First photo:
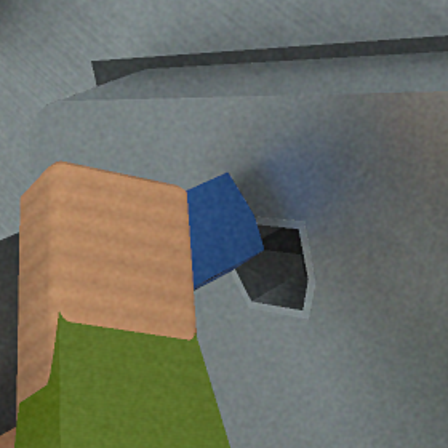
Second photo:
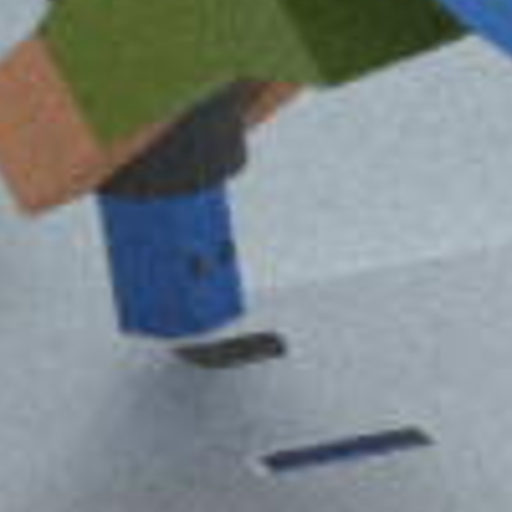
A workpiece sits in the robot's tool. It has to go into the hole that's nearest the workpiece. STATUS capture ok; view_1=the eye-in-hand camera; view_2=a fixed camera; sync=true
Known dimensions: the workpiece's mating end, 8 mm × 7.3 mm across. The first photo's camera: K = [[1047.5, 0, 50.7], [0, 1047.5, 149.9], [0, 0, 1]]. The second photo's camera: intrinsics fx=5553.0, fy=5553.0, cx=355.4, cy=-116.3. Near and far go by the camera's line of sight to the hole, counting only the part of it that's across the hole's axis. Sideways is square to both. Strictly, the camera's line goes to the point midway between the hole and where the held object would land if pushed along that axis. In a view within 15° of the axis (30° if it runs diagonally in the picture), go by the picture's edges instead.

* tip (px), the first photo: (227, 224)
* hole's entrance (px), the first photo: (268, 265)
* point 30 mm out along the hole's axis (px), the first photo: (6, 416)
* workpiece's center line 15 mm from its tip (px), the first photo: (99, 286)
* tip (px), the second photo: (188, 323)
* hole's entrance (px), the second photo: (235, 352)
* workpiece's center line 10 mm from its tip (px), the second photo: (168, 201)
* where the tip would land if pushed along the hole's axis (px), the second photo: (190, 343)
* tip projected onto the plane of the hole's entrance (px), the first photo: (239, 218)
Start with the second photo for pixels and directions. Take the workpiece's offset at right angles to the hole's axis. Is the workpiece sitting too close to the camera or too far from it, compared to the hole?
Too far
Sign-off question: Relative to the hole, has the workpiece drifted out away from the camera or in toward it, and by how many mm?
Out away from the camera, 3.6 mm
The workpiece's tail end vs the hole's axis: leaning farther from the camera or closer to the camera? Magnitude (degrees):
1.0 degrees closer
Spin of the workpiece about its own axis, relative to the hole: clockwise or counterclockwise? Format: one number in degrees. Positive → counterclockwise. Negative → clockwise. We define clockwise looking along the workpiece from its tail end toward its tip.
29.6
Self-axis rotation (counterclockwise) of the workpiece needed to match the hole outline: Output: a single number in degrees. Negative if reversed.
-29.6
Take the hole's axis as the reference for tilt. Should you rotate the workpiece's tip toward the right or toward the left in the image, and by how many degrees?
Toward the left, 3.1°
